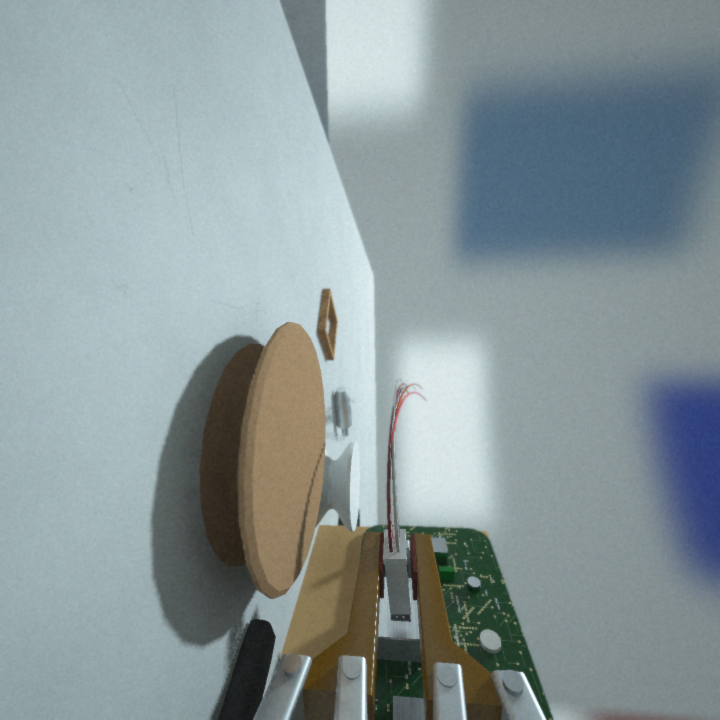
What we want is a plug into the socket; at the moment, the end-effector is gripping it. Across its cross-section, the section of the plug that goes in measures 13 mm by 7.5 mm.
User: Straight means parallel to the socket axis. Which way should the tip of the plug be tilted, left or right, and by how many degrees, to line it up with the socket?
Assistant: Left, 4.5 degrees
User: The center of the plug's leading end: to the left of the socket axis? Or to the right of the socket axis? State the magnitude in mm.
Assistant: 0 mm
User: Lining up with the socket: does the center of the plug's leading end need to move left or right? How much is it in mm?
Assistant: 0 mm
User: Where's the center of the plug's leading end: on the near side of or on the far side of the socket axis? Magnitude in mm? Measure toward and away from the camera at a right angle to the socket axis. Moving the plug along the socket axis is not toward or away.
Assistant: Near side, 8 mm
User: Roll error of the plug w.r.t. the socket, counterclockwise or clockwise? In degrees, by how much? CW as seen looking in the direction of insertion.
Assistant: 0.0°
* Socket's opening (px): (400, 605)
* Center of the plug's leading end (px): (400, 598)
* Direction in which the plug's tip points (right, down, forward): [0.11, 0.97, 0.21]
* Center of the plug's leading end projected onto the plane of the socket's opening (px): (400, 624)
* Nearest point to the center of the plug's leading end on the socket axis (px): (400, 580)
